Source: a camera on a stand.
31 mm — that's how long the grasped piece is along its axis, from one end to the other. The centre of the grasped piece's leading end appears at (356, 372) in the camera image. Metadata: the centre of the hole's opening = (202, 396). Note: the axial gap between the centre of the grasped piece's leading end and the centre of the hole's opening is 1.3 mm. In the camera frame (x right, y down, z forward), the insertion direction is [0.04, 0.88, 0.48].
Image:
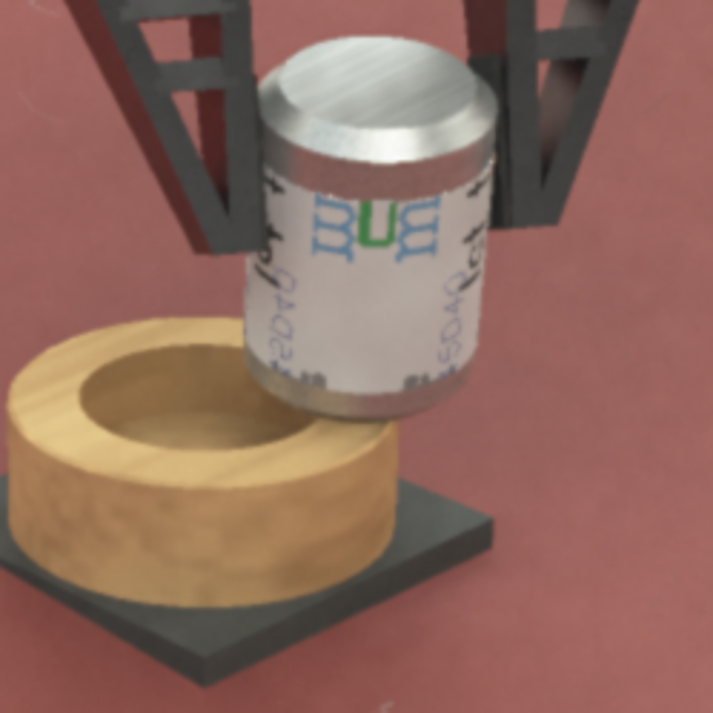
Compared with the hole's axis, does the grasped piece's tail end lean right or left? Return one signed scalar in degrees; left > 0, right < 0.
-1
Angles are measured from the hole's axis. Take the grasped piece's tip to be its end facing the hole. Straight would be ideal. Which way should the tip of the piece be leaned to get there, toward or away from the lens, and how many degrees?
Toward the lens, 7°
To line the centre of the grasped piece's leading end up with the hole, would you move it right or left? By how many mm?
14.3 mm left
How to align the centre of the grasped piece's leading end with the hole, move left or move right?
Left
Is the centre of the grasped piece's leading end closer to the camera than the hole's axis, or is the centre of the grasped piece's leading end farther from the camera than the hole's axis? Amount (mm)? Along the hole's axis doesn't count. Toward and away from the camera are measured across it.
3.2 mm farther
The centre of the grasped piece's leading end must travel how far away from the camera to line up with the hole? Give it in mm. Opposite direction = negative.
-3.2
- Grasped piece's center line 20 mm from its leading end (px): (370, 187)
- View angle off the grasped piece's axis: 58 degrees
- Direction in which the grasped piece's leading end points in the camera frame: [0.03, 0.81, 0.58]
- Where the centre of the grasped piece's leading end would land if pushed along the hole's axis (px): (356, 384)
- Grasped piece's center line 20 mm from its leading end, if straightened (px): (364, 175)
